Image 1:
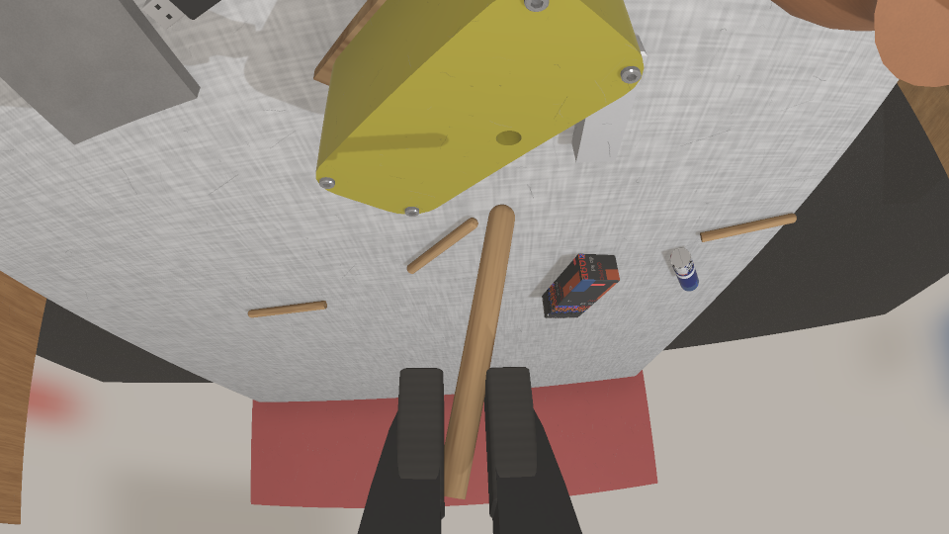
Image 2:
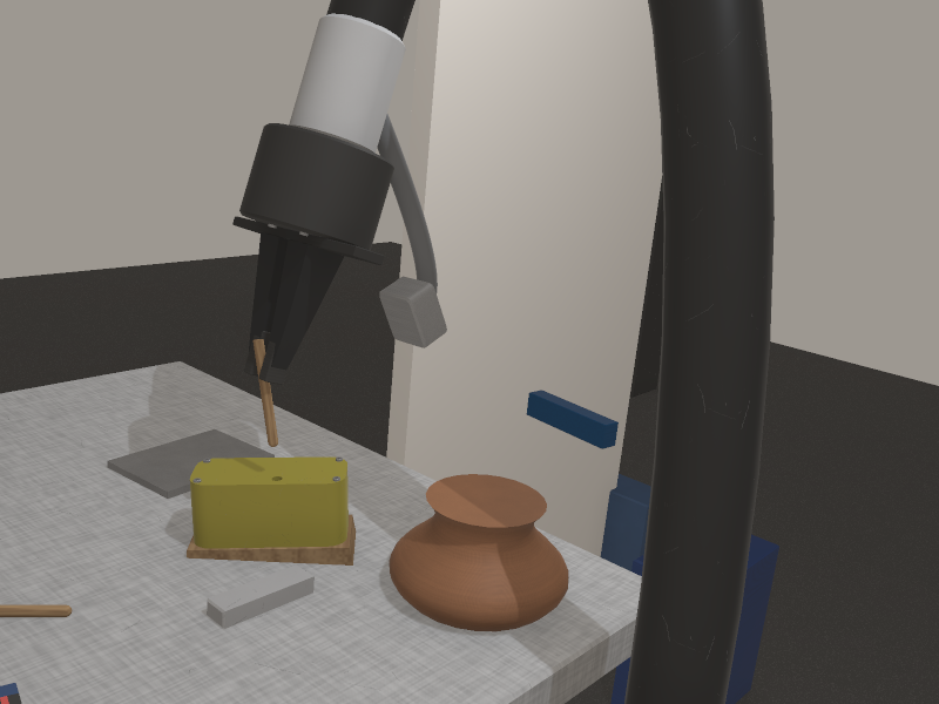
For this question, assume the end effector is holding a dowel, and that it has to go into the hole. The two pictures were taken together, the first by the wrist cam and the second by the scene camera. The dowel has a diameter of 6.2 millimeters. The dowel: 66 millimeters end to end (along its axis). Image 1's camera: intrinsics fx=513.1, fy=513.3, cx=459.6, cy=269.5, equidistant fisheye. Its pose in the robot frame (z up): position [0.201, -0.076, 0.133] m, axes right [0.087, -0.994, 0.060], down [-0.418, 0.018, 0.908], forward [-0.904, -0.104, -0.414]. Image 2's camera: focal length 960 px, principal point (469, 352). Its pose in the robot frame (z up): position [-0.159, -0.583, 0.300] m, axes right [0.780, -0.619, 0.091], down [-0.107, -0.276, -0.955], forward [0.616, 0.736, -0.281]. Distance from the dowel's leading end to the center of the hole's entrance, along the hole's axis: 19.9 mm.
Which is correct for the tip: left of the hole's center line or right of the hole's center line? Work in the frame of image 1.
left
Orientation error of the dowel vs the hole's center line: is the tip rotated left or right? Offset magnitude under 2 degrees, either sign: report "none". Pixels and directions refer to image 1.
right
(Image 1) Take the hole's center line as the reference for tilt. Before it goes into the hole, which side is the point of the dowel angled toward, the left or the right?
It's angled toward the right.
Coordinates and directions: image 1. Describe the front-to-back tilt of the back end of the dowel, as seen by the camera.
Leaning toward the camera
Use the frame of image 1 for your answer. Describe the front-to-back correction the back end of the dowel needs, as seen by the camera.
Leaning away from the camera
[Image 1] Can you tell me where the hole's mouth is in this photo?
(508, 138)
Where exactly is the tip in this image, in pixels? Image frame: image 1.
(503, 206)
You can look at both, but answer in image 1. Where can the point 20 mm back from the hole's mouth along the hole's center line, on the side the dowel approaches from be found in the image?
(513, 207)
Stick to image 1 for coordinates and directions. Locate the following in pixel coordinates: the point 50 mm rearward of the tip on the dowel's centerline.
(464, 420)
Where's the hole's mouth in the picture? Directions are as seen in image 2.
(277, 478)
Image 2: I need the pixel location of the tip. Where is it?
(273, 447)
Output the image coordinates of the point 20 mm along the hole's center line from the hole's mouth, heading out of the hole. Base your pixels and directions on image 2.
(275, 448)
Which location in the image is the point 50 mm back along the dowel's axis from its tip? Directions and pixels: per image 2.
(262, 365)
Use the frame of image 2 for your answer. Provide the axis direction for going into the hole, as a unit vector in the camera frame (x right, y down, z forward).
[-0.02, 0.96, 0.29]
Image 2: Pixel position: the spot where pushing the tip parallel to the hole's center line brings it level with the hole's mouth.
(275, 477)
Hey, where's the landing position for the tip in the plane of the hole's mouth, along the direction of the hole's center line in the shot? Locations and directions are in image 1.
(499, 137)
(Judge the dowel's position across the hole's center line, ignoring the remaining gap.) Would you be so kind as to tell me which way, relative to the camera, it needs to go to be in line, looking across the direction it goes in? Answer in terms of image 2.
Toward the camera
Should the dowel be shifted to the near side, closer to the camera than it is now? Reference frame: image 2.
Yes
